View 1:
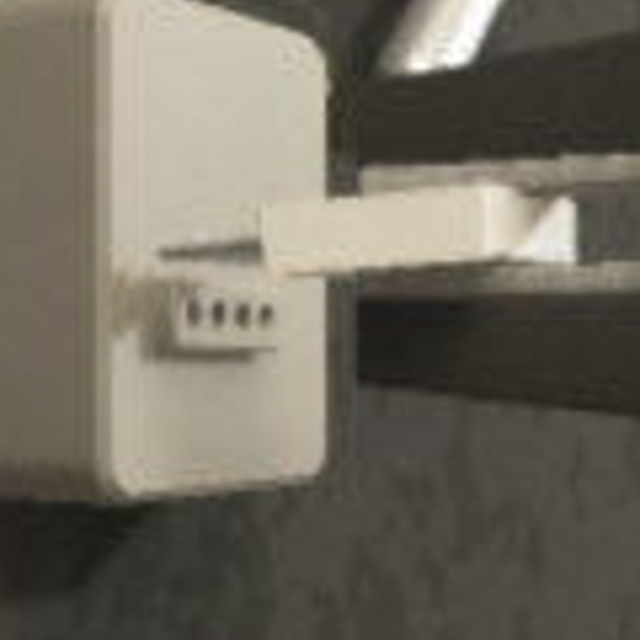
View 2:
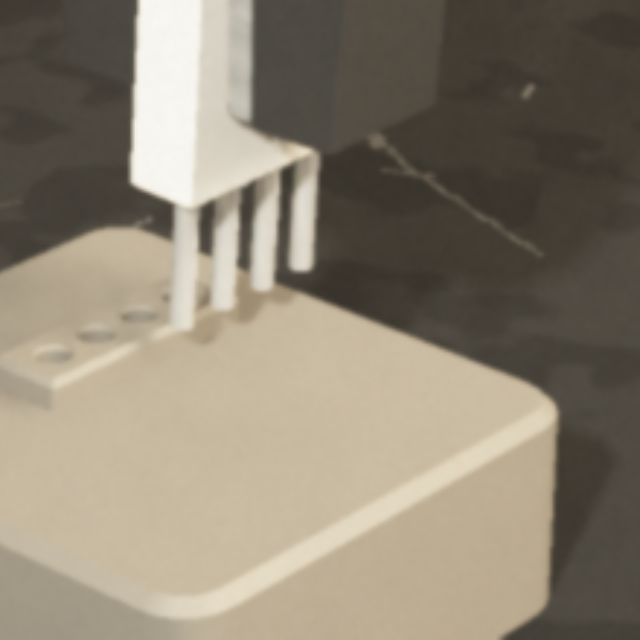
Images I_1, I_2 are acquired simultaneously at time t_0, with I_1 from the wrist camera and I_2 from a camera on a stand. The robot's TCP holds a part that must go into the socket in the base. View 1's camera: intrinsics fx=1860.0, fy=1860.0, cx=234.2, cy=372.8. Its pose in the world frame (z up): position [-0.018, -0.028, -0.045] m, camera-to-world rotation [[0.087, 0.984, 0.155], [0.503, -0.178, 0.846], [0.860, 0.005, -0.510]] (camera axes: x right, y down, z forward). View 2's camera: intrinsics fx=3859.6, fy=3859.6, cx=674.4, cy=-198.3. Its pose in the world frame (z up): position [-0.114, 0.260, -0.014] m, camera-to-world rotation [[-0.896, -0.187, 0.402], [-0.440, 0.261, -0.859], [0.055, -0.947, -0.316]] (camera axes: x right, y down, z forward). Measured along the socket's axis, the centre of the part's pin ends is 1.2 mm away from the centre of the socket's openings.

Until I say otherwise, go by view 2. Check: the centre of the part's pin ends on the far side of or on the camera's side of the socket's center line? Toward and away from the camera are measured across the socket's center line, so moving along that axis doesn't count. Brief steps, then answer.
View 2: tip at (241, 294), socket at (117, 324)
View 1: tip at (203, 254), socket at (231, 316)
Let g be the gap along the axis, d the offset away from view 2's camera, and s the offset to the right in view 2
s ≈ 7.2 mm
In view 2 it looks 1.6 mm out along the axis: 0.9 g + 0.44 d - 0.01 s = 1.6
In view 1 it looks -2.0 mm out along the axis: 0.86 g - 0.39 d - 0.34 s = -2.0
Solving: g = 1.2 mm, d = 1.4 mm
=> Far side

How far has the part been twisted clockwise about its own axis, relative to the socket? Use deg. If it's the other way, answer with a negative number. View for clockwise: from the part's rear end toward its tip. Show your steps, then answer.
Across its tip, its midline runs from (232, 291) to (250, 298)
Matched to the socket, that would run from (233, 290) to (250, 299)
So it's rolled about 1° counterclockwise
=> -1

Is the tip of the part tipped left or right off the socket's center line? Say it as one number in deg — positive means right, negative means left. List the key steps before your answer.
Tip at (241, 294)
10 mm back along its center line: (250, 141)
If it were straight, that would be at (245, 138)
The difference has a component of 4.8 px right
At about 17.36 px/mm, that's 4.8 / 17.36 = 0.3 mm
Its rear end leans asin(0.3 / 10) = 2° that way, so its tip points left
=> -2
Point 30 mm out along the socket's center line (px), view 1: (621, 311)
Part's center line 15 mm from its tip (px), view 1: (393, 238)
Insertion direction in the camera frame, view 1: [-0.86, 0.00, 0.51]
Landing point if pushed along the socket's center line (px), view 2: (241, 312)
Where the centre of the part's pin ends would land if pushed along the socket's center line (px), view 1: (189, 255)
